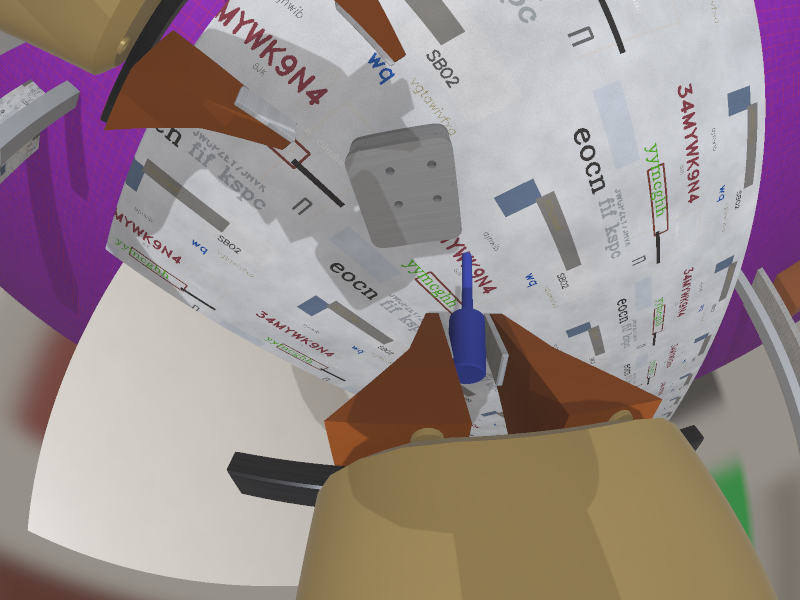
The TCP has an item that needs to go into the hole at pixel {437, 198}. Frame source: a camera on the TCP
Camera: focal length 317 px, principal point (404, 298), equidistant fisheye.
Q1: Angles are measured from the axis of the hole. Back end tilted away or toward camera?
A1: toward
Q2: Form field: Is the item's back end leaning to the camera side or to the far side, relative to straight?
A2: The back end leans 6° to the camera side.
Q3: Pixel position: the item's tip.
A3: (466, 255)
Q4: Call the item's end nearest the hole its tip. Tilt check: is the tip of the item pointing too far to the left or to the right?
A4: right
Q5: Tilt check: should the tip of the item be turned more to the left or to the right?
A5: left
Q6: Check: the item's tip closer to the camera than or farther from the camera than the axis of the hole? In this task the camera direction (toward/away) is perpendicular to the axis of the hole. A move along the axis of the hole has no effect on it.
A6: farther
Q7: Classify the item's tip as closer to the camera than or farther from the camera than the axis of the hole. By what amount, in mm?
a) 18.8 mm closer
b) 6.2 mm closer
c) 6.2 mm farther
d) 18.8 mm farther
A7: c
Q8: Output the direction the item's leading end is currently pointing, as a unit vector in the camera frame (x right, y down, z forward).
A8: [0.14, -0.72, 0.68]
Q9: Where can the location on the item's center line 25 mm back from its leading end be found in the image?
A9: (467, 296)
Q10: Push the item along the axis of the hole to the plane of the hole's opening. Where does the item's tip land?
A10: (457, 205)
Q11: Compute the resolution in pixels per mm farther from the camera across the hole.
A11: 1.6
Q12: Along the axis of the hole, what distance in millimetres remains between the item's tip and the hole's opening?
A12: 38.8 mm
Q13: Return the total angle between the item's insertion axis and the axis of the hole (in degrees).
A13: 9
